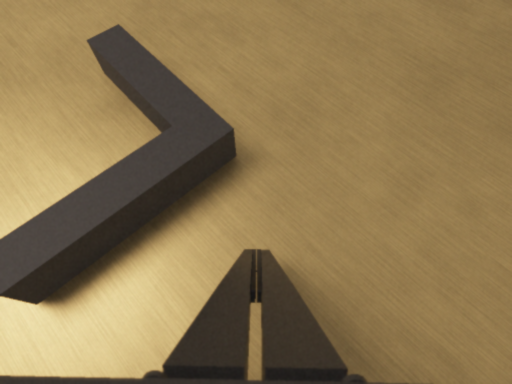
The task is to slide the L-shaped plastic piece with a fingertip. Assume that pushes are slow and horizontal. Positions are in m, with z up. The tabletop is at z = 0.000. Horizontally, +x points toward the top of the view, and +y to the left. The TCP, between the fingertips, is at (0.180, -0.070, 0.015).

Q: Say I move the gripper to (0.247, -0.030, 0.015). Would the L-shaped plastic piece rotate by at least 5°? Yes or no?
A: Yes

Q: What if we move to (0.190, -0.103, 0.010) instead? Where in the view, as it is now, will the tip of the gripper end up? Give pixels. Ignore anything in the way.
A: (325, 235)

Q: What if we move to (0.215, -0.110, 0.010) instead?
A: (333, 189)

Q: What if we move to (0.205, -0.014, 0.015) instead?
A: (142, 202)
